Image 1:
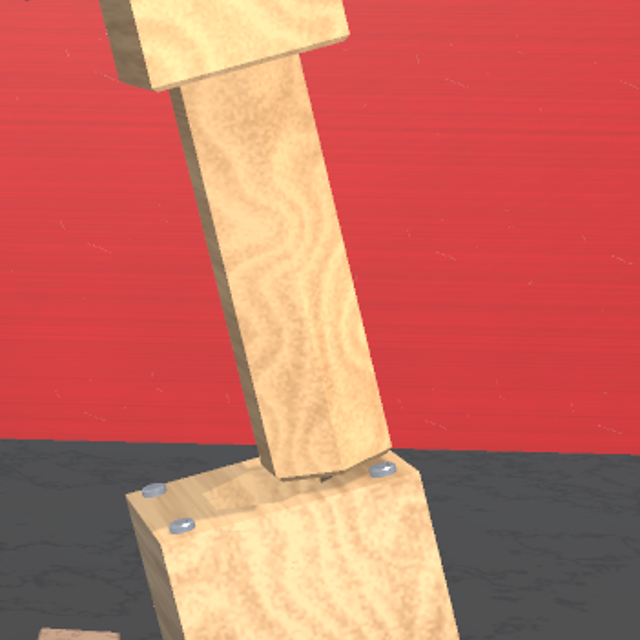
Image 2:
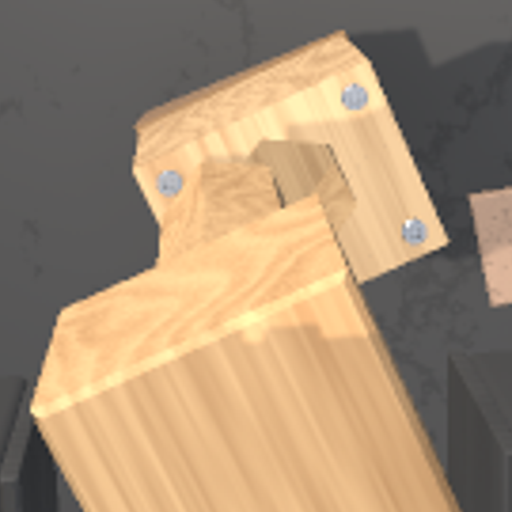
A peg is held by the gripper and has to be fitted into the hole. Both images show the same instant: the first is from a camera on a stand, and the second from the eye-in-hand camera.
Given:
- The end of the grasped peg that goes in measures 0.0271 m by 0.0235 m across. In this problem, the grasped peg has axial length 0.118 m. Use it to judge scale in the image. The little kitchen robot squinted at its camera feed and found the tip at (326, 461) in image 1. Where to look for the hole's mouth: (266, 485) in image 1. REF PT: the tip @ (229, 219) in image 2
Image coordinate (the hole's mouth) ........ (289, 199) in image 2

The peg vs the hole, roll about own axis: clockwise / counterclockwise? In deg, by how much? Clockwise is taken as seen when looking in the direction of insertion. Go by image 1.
0 degrees
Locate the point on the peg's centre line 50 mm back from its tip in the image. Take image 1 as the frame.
(268, 220)
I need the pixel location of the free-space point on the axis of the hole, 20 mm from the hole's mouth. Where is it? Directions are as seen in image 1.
(242, 391)
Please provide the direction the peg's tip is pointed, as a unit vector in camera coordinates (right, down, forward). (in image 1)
[0.26, 0.95, 0.15]
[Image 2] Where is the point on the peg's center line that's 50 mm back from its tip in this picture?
(238, 297)
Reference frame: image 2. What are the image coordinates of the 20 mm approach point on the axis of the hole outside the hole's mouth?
(298, 225)
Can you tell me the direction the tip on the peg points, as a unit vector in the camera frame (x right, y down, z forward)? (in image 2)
[-0.03, -0.23, 0.97]
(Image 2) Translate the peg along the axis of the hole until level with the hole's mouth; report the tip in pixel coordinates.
(229, 216)
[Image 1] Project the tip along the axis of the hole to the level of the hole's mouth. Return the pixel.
(329, 471)
